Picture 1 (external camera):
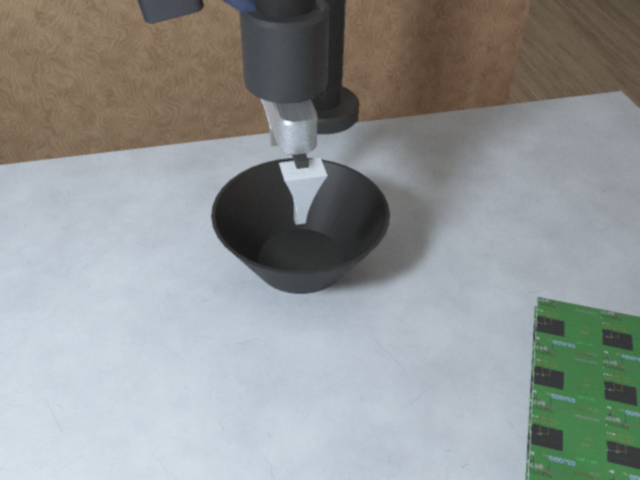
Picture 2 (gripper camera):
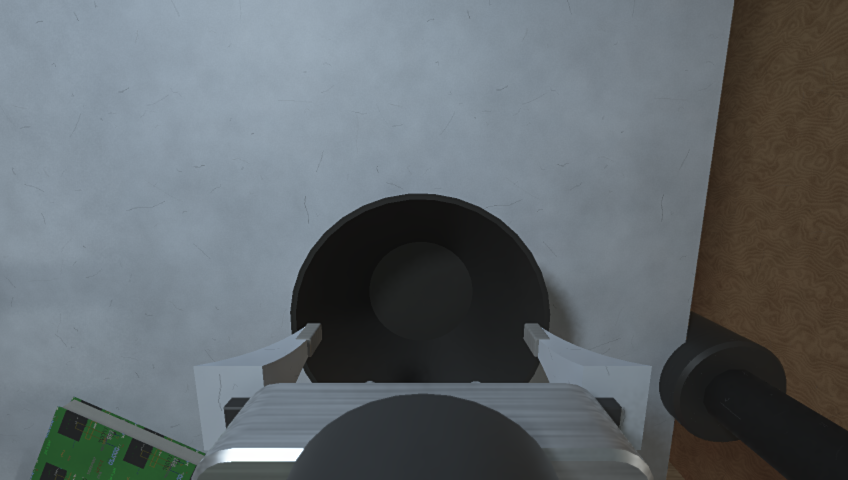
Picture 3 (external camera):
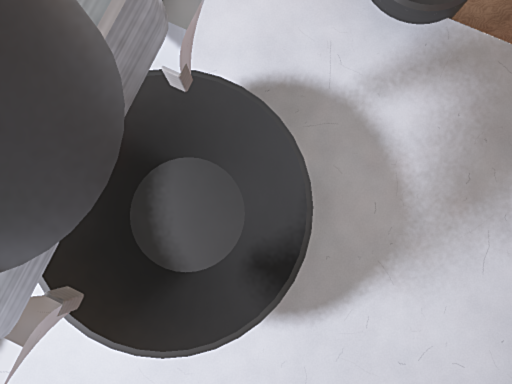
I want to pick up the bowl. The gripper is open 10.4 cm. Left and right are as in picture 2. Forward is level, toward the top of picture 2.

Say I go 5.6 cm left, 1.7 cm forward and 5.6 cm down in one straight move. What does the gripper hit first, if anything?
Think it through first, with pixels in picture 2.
Path of the gripper's tip: (423, 331) to (338, 270)
Height above the table: 9.9 cm to 4.3 cm
Nothing is in the way.
Answer: Nothing
